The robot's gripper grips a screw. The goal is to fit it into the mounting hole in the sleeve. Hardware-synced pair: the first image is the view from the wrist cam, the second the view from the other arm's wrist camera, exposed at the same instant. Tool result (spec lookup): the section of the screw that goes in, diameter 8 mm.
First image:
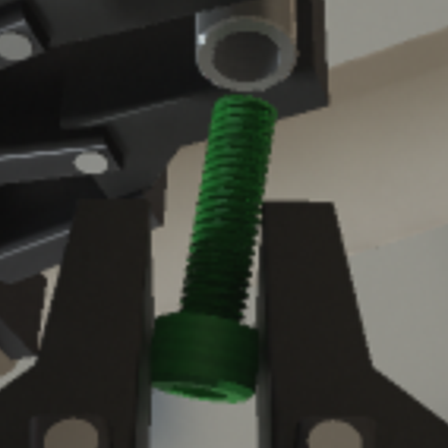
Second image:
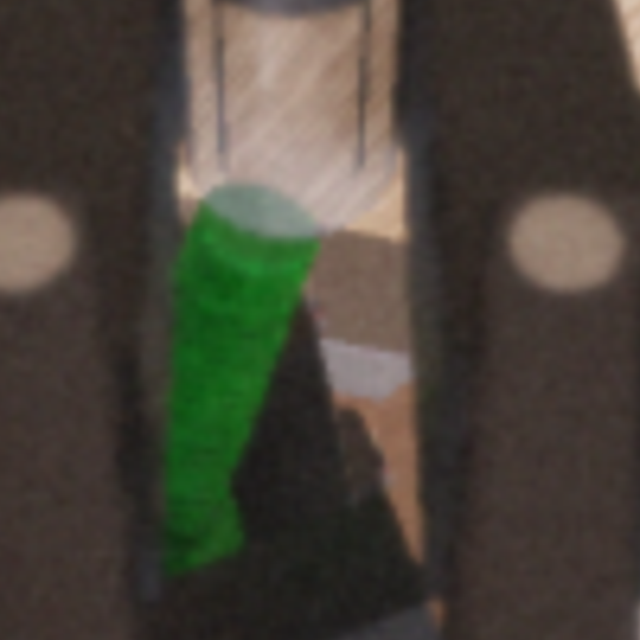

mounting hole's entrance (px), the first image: (246, 57)
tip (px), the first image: (245, 108)
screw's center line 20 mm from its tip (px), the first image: (219, 266)
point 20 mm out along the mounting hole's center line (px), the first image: (248, 182)
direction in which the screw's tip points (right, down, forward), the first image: [0.15, -0.94, 0.30]
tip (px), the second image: (258, 222)
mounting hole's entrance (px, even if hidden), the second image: (291, 149)
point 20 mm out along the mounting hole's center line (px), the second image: (291, 325)
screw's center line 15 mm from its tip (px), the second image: (198, 393)
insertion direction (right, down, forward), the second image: [0.00, -0.68, -0.73]
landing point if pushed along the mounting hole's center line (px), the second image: (257, 161)
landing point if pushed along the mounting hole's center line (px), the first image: (245, 69)
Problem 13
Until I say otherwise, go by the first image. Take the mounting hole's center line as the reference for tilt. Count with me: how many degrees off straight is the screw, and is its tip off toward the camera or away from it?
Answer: 20 degrees, toward the camera.
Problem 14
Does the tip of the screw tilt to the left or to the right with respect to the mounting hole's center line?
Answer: right
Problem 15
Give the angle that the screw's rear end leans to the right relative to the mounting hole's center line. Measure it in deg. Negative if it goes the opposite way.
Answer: -10
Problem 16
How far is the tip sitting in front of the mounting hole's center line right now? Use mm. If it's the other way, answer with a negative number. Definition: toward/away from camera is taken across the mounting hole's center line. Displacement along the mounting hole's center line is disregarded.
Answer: -2
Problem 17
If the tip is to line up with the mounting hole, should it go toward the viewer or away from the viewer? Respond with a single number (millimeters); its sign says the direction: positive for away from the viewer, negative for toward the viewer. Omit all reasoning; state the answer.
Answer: -2
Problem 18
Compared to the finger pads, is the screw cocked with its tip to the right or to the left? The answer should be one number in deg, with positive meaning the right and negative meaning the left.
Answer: 9
